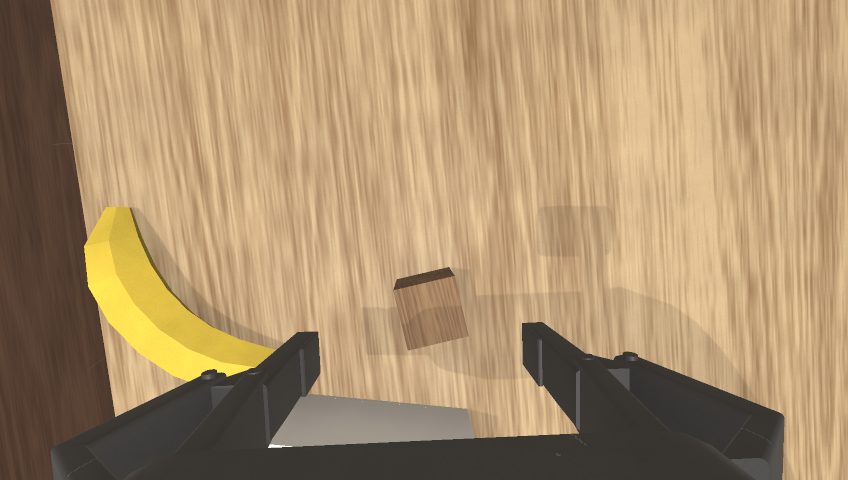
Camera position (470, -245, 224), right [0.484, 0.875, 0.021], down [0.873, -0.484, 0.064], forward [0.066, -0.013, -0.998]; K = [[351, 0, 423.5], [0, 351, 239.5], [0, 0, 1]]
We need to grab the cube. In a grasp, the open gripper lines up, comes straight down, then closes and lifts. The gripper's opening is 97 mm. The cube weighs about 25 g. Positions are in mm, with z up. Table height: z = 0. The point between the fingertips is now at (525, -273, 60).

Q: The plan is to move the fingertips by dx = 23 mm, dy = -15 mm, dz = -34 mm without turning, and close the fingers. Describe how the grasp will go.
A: The fingers miss it, and close on air.

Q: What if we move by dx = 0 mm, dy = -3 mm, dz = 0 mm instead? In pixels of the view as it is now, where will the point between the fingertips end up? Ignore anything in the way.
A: (415, 351)

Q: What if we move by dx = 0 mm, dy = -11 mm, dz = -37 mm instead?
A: (403, 332)
